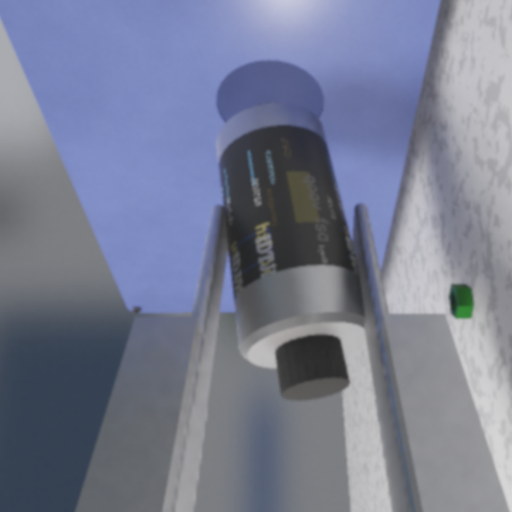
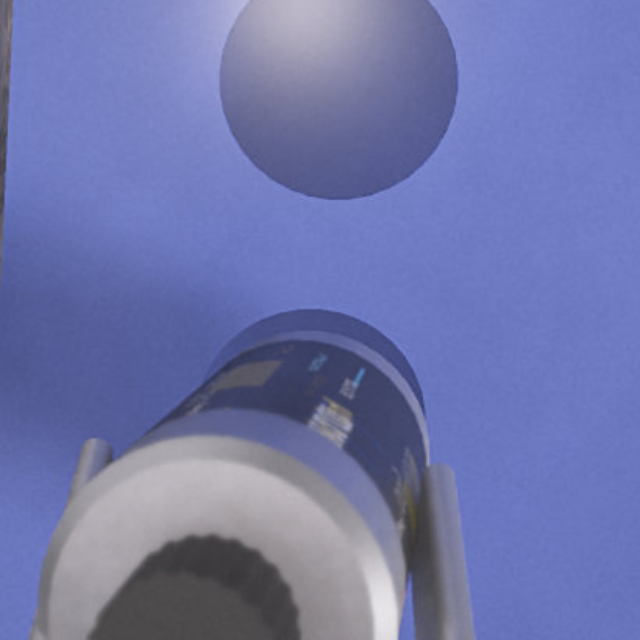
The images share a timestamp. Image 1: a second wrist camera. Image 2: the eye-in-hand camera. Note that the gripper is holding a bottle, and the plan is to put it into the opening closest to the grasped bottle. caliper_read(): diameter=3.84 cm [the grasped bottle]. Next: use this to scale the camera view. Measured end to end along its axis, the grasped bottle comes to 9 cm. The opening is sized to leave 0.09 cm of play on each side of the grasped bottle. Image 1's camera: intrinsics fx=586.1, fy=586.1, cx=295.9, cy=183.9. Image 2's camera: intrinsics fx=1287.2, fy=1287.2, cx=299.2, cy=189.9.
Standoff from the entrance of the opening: 16 mm
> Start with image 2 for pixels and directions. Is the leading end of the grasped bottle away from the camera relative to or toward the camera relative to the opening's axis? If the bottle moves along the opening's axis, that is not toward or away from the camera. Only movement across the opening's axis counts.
Toward
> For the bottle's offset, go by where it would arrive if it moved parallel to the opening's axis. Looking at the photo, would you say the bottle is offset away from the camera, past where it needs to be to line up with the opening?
No
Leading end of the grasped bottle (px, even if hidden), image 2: [311, 445]
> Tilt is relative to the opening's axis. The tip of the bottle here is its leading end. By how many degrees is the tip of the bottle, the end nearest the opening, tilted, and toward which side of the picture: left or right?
8.1° to the right
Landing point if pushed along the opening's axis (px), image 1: [270, 105]
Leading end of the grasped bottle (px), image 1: [269, 135]
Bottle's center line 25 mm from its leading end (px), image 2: [288, 487]
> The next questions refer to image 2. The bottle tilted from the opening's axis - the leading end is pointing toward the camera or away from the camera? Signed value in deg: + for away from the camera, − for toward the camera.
6.3
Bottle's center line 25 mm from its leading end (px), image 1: [280, 193]
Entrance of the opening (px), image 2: [310, 421]
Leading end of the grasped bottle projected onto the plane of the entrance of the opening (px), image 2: [311, 414]
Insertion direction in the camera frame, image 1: [-0.02, -0.76, 0.65]
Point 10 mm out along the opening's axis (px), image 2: [310, 440]
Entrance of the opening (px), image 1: [270, 103]
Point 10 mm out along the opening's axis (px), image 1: [269, 122]
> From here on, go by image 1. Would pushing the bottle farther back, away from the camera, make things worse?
Yes
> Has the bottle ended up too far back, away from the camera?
Yes
